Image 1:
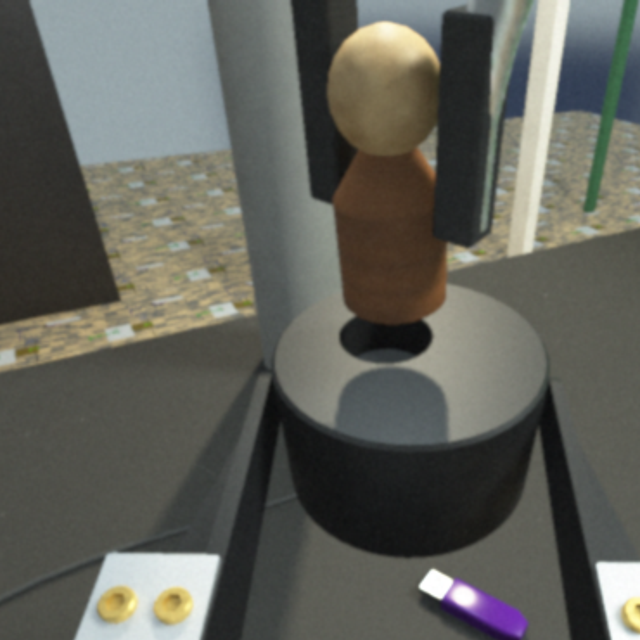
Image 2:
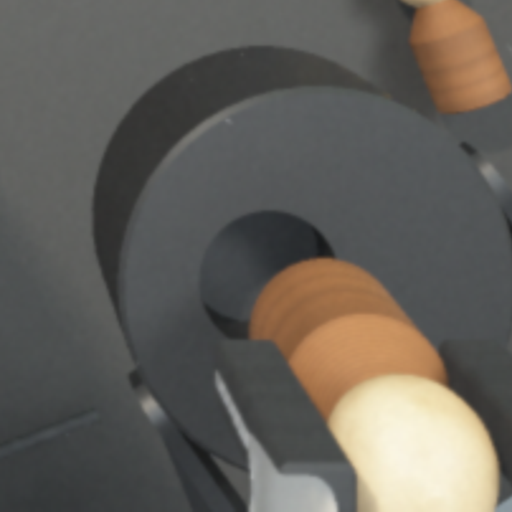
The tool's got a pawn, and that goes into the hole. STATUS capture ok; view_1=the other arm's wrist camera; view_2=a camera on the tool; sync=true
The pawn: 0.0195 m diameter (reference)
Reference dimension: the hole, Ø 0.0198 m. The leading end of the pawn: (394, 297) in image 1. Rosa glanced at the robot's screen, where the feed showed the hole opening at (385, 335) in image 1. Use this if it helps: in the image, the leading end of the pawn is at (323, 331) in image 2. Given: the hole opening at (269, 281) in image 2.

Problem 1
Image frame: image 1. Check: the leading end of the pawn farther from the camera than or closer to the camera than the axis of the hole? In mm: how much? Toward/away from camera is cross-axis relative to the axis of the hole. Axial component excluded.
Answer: 4.5 mm closer
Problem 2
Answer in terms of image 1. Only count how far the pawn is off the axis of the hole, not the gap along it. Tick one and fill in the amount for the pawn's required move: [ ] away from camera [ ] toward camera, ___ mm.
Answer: Away from camera, 4.5 mm
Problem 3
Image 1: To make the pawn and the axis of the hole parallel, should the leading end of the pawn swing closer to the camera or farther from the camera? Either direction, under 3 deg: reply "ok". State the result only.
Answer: ok
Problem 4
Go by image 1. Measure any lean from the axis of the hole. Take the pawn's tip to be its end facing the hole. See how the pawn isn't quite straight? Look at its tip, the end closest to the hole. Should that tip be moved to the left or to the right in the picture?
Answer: Left
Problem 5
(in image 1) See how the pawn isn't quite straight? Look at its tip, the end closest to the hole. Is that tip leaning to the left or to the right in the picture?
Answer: Right
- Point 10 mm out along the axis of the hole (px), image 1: (385, 293)
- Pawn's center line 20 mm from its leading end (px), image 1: (390, 192)
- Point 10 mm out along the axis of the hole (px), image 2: (288, 307)
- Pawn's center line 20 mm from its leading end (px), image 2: (367, 400)
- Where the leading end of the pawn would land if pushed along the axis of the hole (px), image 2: (299, 298)
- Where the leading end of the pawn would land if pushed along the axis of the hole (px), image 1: (395, 347)
